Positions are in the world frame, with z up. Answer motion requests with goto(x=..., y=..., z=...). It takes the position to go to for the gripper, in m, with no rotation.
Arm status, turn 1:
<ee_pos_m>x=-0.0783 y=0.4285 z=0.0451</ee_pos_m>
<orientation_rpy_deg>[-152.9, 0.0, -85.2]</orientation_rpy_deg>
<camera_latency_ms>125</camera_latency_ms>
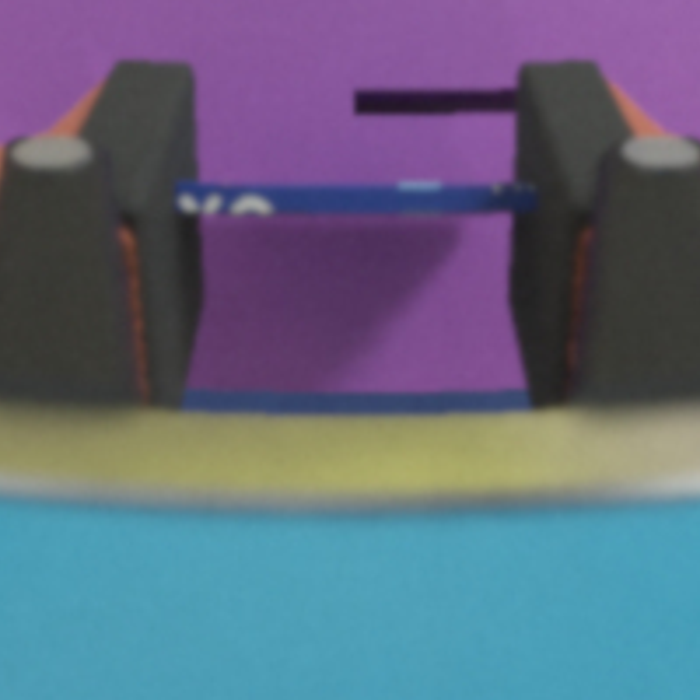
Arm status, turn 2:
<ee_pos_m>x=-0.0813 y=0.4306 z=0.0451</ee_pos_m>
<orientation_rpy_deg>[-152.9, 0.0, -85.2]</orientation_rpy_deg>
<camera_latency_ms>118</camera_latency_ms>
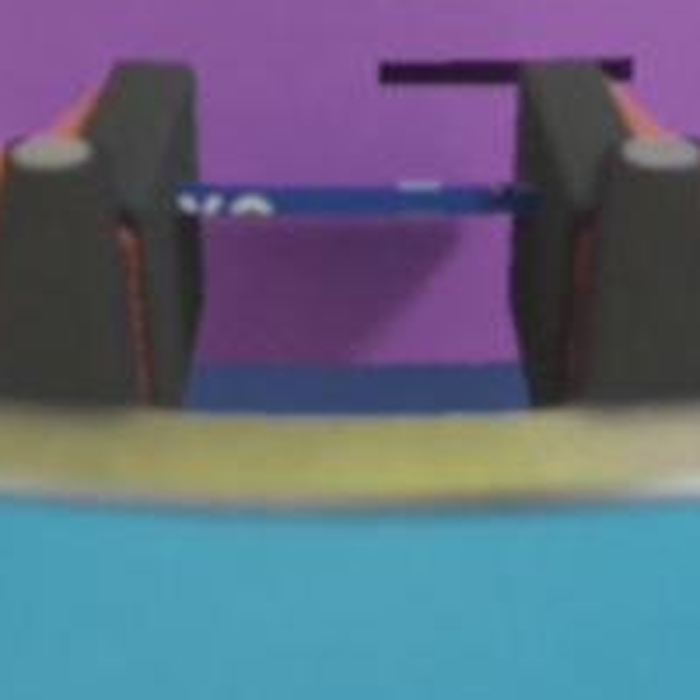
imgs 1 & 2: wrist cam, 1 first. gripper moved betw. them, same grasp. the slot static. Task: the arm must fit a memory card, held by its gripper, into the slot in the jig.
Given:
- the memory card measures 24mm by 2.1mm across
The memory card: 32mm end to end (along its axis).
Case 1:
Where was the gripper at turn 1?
x=-0.0783 y=0.4285 z=0.0451
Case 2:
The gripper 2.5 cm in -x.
goto(x=-0.1063, y=0.4306, z=0.0451)
